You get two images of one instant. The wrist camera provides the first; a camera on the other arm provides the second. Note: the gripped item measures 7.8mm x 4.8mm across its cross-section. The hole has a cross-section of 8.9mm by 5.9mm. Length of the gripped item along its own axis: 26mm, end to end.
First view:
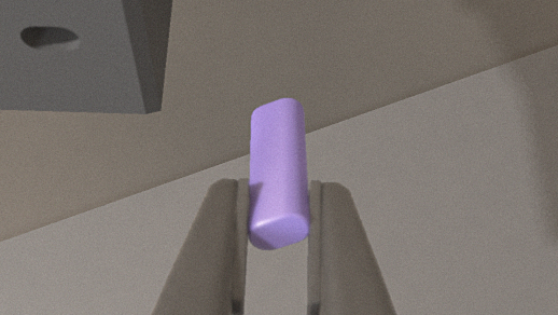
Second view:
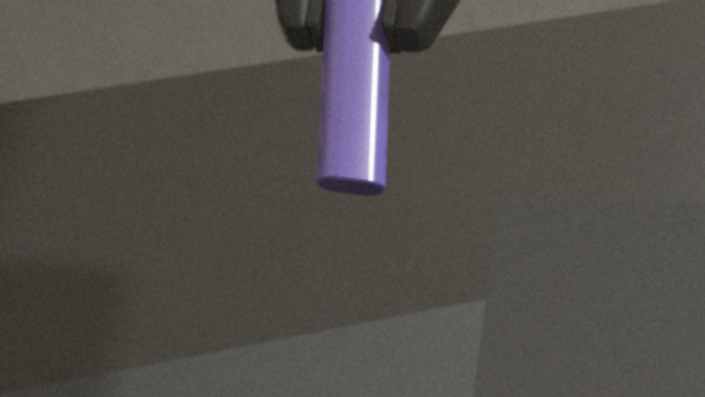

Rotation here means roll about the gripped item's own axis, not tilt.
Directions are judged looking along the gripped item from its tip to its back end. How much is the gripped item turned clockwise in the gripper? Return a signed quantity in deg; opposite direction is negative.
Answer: 24.4

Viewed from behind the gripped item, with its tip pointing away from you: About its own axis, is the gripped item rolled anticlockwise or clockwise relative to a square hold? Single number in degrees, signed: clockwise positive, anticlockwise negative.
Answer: -24.4

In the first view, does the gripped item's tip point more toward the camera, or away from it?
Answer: Away

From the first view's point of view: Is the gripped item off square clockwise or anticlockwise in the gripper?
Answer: Anticlockwise

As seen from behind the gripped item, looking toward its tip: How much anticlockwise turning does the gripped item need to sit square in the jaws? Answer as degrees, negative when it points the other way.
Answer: -24.4
